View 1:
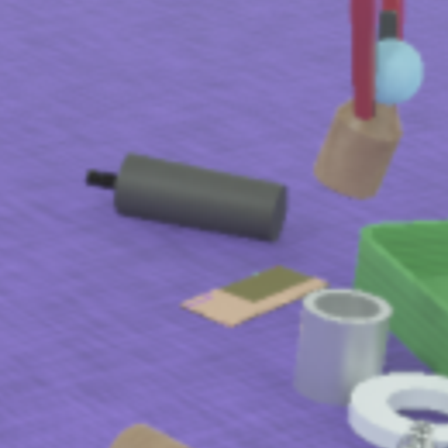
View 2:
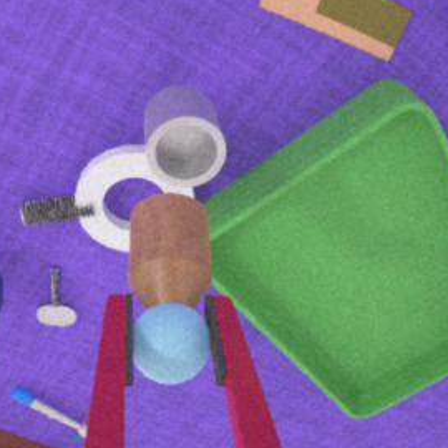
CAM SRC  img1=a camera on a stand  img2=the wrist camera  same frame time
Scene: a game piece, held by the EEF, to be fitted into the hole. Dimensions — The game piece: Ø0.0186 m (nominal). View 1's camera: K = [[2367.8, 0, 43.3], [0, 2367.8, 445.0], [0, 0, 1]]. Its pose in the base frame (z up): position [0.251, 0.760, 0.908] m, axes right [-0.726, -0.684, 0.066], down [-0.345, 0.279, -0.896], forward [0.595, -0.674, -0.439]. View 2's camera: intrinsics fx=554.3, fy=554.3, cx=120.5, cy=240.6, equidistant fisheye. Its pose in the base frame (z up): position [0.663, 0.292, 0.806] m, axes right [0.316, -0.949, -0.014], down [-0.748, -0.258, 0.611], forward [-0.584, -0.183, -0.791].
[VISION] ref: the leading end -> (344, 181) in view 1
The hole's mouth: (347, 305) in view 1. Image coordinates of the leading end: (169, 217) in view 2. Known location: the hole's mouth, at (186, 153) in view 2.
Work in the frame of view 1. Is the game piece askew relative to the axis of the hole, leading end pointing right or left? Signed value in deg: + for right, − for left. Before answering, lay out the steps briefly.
Leading end at (344, 181)
30 mm back along its center line: (385, 83)
If it were straight, that would be at (358, 73)
The difference has a component of 28.0 px right
At about 3.85 px/mm, that's 28.0 / 3.85 = 7.3 mm
Its rear end leans asin(7.3 / 30) = 14° that way, so its leading end points left
Final answer: -14
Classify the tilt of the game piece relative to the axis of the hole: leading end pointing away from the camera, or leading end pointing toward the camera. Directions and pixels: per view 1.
Away
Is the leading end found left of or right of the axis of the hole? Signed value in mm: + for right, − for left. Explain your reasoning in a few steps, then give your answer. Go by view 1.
Leading end at (344, 181), hole at (347, 305)
Gap along the axis ≈ 38.0 mm
Pushed straight in, it lands at (327, 312)
Its miss has a component of 18.4 px left
Scale that way ≈ 3.65 px/mm
Offset = 18.4 / 3.65 = 5.0 mm
Final answer: -5.0
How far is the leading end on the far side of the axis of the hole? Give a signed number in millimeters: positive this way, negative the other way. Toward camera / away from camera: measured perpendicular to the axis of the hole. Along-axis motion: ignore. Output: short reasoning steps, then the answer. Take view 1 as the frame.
View 1: leading end at (344, 181), hole at (347, 305)
View 2: leading end at (169, 217), hole at (186, 153)
Let g be the gap along the axis, d the offset away from view 1's camera, and s the offset to the right in view 1
s ≈ -5.1 mm
In view 1 it looks 32.9 mm out along the axis: 0.93 g + 0.37 d = 32.9
In view 2 it looks -6.6 mm across the axis (right is positive): 1.0 d + 0.06 s = -6.6
Solving: g = 37.9 mm, d = -6.3 mm
Final answer: -6.3
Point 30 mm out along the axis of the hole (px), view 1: (360, 204)
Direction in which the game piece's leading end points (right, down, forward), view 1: [-0.29, 0.79, 0.54]
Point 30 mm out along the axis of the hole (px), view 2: (196, 209)
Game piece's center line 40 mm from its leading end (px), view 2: (170, 372)
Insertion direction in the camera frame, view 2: [0.01, -0.61, 0.79]
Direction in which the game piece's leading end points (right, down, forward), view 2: [0.04, -0.80, 0.60]
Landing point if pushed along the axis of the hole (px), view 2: (161, 143)
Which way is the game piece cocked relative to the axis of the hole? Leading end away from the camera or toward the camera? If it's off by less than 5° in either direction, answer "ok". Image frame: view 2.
Toward
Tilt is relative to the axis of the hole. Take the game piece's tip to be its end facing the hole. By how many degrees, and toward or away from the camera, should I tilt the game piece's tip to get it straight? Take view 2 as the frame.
15 degrees, away from the camera.
